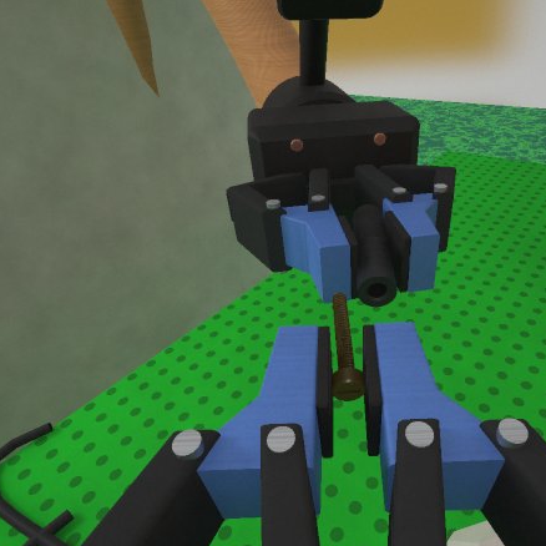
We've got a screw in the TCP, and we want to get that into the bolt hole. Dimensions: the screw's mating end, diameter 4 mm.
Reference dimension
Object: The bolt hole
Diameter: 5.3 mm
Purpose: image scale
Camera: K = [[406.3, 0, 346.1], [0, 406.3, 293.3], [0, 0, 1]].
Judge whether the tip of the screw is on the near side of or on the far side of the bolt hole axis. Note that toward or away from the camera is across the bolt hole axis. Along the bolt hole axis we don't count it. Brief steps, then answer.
Tip at (339, 297), bolt hole at (377, 292)
Gap along the axis ≈ 2.4 mm
Pushed straight in, it lands at (339, 291)
Its miss has a component of 3.2 px to the near side
Scale that way ≈ 2.72 px/mm
Offset = 3.2 / 2.72 = 1.2 mm
Answer: Near side
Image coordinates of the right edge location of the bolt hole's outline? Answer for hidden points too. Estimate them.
(386, 291)
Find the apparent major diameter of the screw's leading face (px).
14
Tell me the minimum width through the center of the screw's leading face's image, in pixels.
11
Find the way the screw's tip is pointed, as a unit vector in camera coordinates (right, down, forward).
[-0.08, -0.64, 0.76]
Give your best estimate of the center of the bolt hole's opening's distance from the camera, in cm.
11.5 cm
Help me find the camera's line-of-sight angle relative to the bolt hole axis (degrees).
40
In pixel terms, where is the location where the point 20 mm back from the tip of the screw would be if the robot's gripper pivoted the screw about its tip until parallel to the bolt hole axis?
(340, 351)
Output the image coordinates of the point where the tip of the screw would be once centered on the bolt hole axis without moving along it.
(378, 297)
